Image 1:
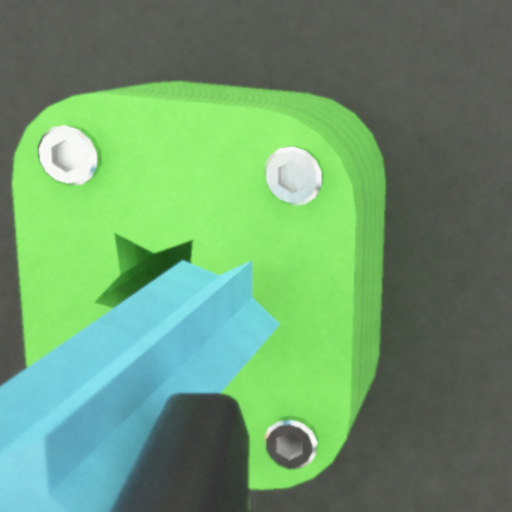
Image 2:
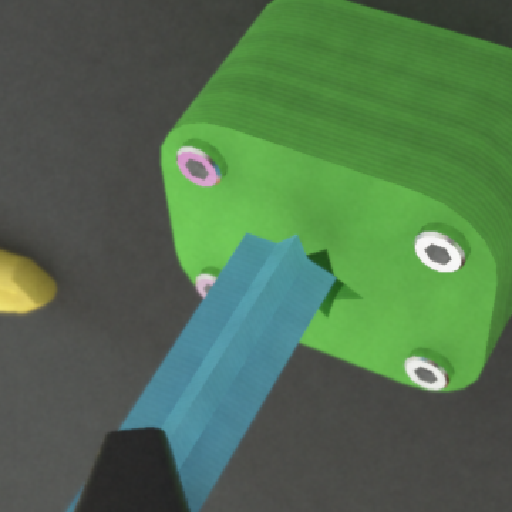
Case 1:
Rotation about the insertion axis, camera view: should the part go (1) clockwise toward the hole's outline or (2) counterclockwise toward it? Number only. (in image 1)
1
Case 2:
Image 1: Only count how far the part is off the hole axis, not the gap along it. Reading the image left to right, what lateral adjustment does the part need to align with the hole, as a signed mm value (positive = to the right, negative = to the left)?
-7.4 mm
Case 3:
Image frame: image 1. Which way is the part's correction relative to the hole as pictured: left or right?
Left
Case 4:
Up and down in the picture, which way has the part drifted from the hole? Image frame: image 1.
Down
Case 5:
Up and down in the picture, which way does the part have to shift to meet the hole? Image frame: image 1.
Up
